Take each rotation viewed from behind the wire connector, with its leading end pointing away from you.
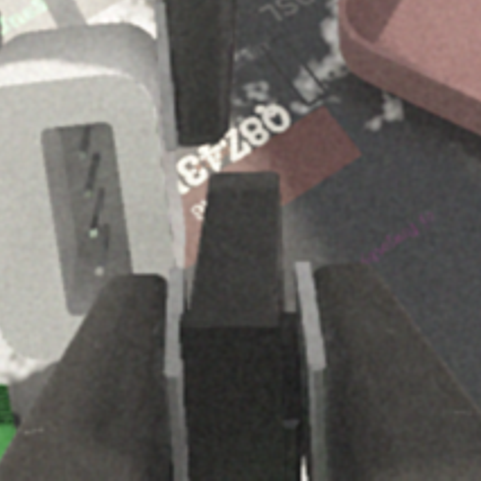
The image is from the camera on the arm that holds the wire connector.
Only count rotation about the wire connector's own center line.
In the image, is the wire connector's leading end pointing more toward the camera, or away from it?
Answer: Away
